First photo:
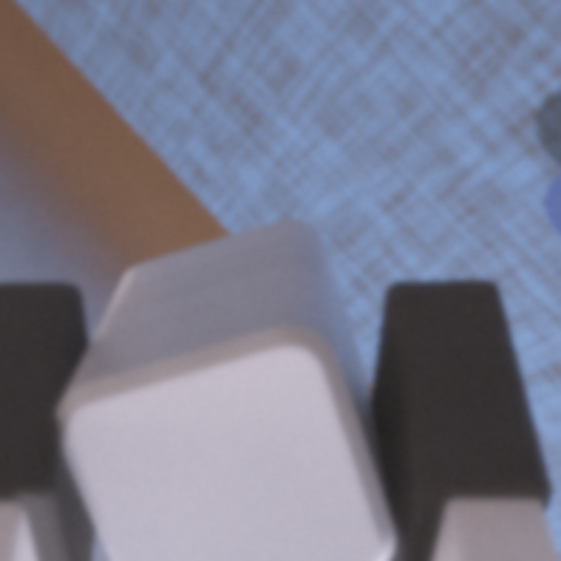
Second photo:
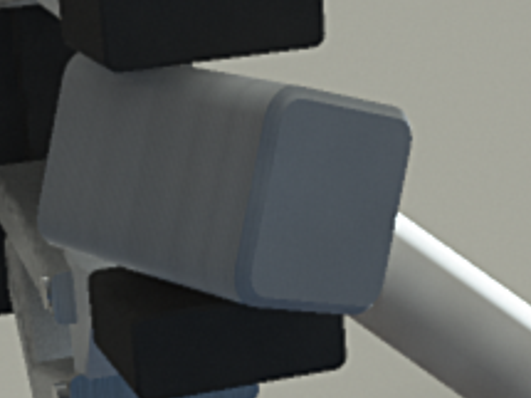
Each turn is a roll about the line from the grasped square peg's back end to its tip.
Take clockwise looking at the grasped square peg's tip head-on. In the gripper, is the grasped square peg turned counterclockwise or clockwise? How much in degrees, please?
19° clockwise
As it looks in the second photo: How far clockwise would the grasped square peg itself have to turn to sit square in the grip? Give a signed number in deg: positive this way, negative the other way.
-19
